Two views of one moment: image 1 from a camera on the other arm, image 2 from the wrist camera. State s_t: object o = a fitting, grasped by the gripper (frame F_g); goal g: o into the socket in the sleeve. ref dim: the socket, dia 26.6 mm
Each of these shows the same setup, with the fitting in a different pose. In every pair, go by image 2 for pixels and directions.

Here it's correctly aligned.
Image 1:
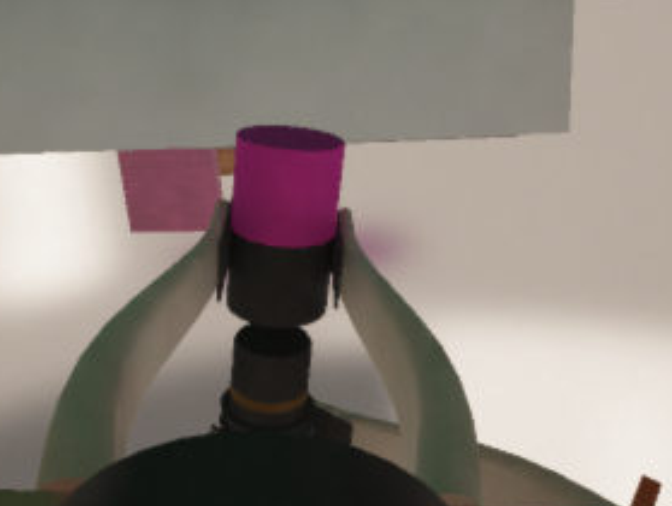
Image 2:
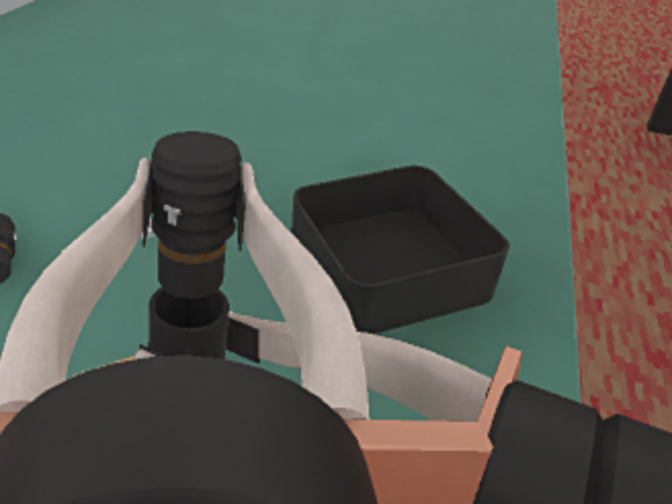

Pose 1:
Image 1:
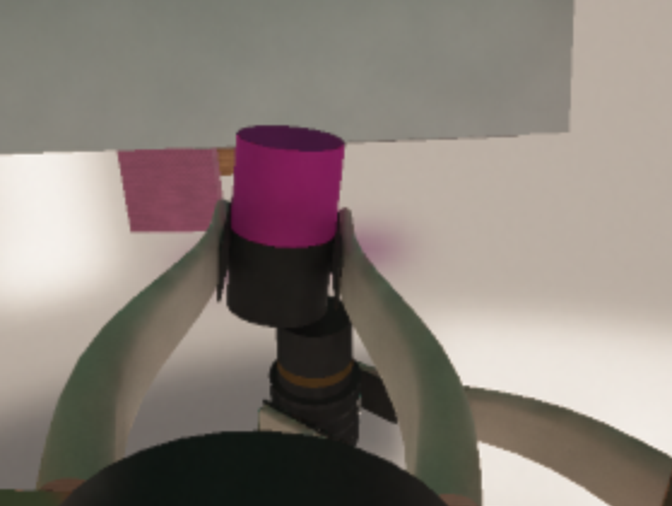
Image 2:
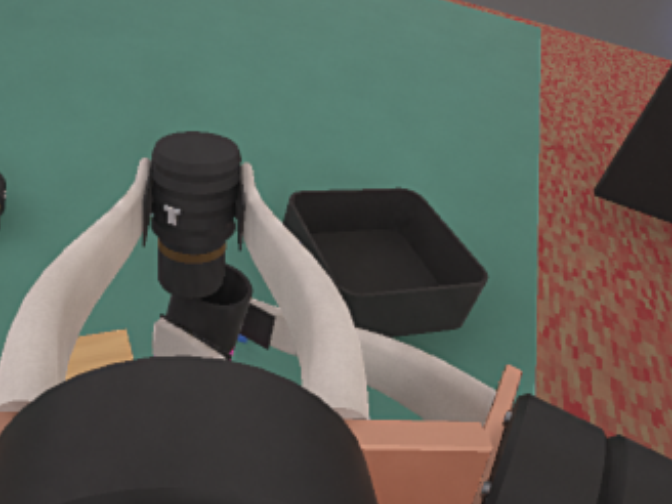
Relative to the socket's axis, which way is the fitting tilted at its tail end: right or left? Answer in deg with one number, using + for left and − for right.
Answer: 10
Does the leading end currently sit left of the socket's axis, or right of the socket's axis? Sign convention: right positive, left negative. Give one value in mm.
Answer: -9.3
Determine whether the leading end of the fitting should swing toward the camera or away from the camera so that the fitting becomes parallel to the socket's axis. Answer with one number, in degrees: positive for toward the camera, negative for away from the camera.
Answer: 1
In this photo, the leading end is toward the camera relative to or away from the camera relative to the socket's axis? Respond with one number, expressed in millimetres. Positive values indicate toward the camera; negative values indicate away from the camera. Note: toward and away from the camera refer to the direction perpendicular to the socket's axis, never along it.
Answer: 8.8
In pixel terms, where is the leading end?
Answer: (190, 278)
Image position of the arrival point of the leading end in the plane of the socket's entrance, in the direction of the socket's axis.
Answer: (187, 288)
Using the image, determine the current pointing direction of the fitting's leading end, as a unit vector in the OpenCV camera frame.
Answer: [-0.07, 0.91, 0.40]
